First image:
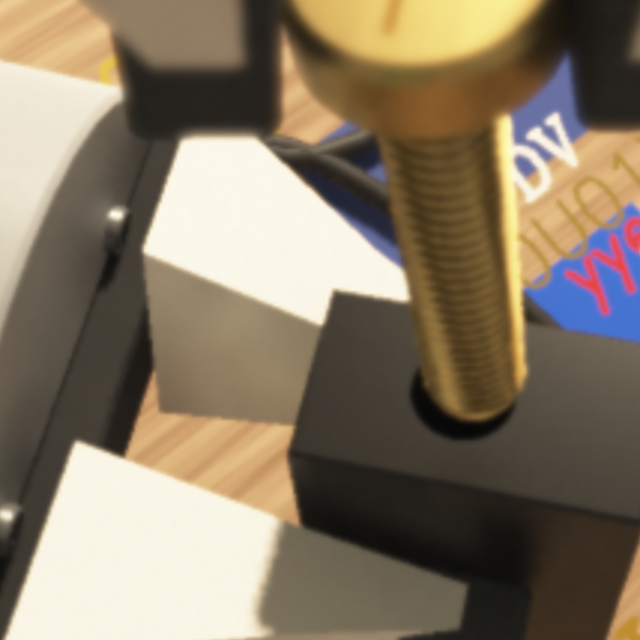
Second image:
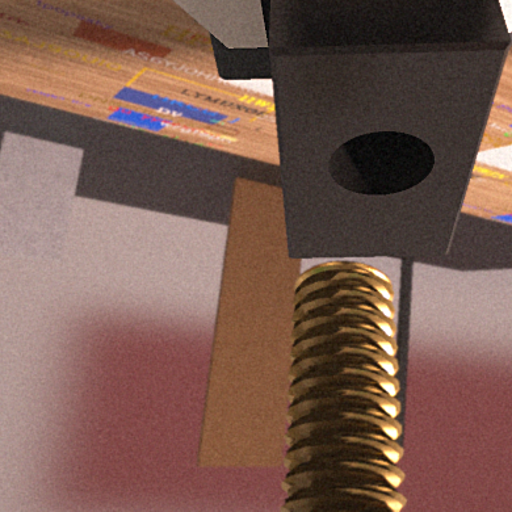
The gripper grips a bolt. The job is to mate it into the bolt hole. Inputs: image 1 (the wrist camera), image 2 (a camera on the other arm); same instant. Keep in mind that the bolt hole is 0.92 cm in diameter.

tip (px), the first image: (474, 376)
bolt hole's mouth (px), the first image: (463, 392)
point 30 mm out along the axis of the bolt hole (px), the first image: (472, 198)
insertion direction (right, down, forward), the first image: [0.08, 0.51, 0.86]
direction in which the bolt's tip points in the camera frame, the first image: [0.17, 0.48, 0.86]
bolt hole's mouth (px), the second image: (381, 165)
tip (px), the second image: (343, 285)
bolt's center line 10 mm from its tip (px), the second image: (343, 413)
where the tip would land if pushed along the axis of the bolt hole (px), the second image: (337, 175)
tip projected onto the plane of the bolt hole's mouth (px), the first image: (470, 434)
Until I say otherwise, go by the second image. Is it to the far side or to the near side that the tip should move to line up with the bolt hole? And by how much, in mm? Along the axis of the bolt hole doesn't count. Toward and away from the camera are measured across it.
near side, 1.1 mm
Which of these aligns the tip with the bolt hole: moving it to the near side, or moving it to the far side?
near side
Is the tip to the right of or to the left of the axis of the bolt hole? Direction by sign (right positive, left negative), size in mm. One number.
-3.9
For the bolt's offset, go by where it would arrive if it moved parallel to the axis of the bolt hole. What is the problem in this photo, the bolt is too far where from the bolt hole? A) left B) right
A
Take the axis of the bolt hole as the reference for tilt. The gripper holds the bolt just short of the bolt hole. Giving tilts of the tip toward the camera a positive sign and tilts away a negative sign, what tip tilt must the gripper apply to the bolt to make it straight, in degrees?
+4.4°
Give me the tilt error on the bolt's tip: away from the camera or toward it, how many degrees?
Away from the camera, 4.4°
